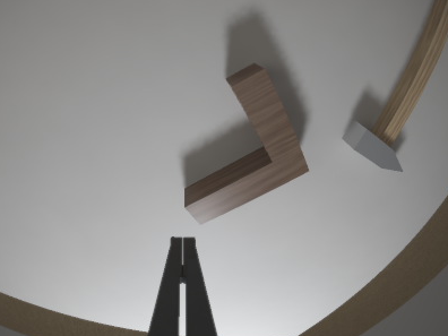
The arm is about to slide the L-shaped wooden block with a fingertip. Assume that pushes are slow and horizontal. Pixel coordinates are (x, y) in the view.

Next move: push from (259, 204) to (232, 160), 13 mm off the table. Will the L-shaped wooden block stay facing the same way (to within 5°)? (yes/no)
no

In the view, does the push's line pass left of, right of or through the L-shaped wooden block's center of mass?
Left of it

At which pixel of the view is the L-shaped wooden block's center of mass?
(251, 155)
